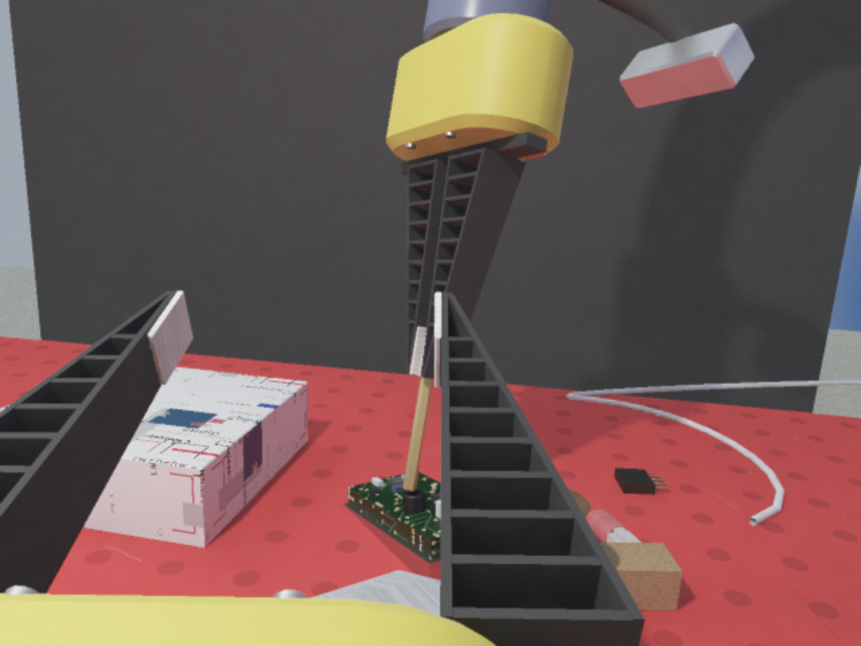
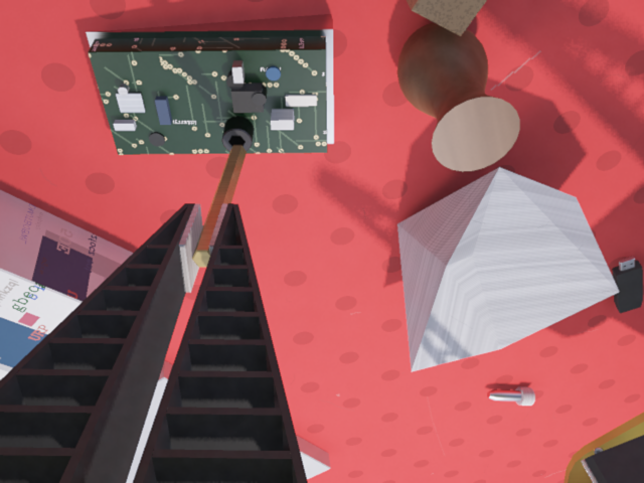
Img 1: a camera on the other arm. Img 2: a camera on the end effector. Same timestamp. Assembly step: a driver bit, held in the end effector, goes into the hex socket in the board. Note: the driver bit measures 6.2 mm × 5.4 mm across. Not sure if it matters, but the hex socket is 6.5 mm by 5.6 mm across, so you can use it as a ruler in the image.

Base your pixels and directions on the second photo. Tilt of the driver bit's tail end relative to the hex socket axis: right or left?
left
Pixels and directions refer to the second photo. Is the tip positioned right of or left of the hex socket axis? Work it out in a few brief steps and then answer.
Tip at (238, 151), hex socket at (236, 141)
Gap along the axis ≈ 2.4 mm
Pushed straight in, it lands at (239, 147)
Its miss has a component of 3.0 px right
Scale that way ≈ 2.77 px/mm
Offset = 3.0 / 2.77 = 1.1 mm
=> right
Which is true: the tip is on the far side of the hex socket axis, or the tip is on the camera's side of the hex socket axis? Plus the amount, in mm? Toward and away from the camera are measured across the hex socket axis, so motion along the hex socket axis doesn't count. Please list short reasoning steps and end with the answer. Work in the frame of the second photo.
The second photo: tip at (238, 151), hex socket at (236, 141)
The first photo: tip at (409, 489), hex socket at (413, 492)
Let g be the gap along the axis, d the offset away from the second photo's camera, and s the offset to the right in the second photo
s ≈ 1.1 mm
In the second photo it looks 3.4 mm out along the axis: 0.6 g + 0.8 d = 3.4
In the first photo it looks 1.6 mm out along the axis: 0.94 g - 0.11 d - 0.34 s = 1.6
Solving: g = 2.4 mm, d = 2.5 mm
=> far side, 2.5 mm
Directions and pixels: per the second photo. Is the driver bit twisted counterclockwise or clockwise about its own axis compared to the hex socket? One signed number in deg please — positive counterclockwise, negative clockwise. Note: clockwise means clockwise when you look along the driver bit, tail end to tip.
0
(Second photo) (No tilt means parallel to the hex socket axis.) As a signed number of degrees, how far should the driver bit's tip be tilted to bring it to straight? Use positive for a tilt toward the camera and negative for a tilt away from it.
+13°
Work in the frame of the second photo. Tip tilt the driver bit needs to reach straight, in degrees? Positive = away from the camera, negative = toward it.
-13°
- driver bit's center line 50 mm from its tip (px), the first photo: (426, 386)
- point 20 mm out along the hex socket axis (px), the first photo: (412, 452)
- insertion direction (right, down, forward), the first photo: [0.03, 0.99, 0.13]
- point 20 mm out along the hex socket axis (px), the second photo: (231, 176)
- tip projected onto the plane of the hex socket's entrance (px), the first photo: (409, 494)
